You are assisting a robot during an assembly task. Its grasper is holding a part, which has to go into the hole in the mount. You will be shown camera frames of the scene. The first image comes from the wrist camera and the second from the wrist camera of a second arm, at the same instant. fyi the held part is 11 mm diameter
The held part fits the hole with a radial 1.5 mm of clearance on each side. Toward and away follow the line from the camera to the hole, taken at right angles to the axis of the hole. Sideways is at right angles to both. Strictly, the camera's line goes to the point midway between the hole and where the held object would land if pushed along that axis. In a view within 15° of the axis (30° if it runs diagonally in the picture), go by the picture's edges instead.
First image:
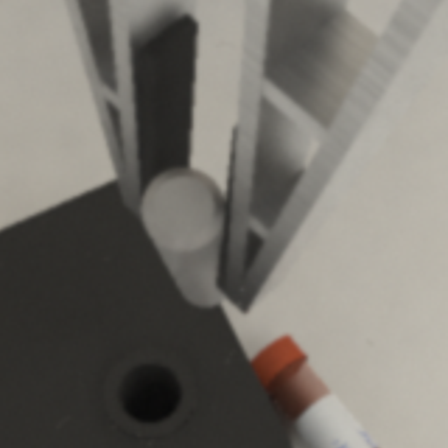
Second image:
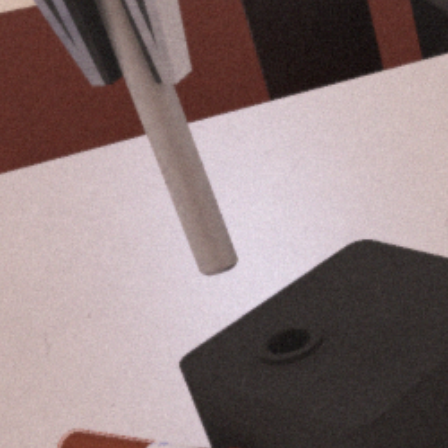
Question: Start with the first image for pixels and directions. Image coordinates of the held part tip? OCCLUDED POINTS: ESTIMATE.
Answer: (206, 279)
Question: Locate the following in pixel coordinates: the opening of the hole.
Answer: (149, 392)
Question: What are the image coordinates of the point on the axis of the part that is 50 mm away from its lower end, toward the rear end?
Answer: (195, 245)
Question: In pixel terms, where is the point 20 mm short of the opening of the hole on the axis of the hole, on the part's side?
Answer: (142, 365)
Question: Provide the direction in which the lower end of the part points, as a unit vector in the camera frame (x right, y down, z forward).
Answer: [0.07, 0.04, 1.00]
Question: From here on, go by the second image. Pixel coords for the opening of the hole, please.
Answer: (289, 340)
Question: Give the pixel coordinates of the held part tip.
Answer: (221, 270)
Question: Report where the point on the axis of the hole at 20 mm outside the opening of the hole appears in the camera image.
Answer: (272, 288)
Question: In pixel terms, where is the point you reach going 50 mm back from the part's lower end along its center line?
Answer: (157, 104)
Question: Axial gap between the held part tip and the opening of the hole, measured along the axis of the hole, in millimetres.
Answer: 37.9 mm
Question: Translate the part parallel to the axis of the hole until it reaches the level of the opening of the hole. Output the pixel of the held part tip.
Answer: (257, 374)
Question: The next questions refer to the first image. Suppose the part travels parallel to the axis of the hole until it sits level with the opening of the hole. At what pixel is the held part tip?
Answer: (211, 341)
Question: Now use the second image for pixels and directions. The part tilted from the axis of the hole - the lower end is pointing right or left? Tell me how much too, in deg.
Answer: Right, 2 deg
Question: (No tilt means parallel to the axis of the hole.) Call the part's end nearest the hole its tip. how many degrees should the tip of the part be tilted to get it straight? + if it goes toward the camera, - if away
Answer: -15°
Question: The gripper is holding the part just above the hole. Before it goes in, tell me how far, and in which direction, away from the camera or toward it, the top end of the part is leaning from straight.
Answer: 15 degrees, away from the camera
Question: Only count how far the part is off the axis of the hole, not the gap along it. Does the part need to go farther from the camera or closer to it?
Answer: Farther from the camera, by 13.6 mm.
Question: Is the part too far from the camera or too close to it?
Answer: Too close to the camera, by 13.6 mm.
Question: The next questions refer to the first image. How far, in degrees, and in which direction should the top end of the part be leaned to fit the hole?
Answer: 3° to the right
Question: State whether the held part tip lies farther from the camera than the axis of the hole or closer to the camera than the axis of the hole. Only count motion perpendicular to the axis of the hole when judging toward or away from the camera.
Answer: Farther
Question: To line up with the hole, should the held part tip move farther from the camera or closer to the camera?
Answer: Closer
